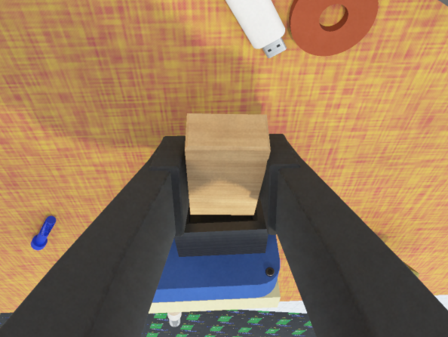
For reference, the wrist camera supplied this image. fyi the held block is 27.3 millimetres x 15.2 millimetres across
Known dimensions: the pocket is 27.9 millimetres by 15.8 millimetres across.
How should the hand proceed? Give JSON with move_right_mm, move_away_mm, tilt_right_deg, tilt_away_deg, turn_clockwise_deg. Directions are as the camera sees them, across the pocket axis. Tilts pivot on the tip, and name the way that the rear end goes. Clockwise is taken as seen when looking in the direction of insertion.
{"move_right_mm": -1.0, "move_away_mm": -0.5, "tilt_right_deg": -3, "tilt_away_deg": 8, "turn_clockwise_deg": -2}
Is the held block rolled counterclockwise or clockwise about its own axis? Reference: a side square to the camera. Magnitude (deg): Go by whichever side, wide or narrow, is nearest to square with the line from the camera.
Counterclockwise, 5 degrees
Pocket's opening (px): (219, 203)
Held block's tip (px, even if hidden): (222, 199)
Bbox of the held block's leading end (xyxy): [192, 186, 251, 213]
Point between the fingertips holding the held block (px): (224, 165)
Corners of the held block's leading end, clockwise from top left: (193, 186), (249, 187), (251, 213), (192, 213)
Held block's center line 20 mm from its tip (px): (223, 176)
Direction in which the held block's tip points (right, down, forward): [-0.03, 0.55, 0.83]
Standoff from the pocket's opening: 2 mm
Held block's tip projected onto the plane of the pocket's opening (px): (222, 202)
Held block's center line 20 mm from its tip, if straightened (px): (221, 170)
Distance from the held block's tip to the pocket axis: 1 mm
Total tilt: 8 degrees
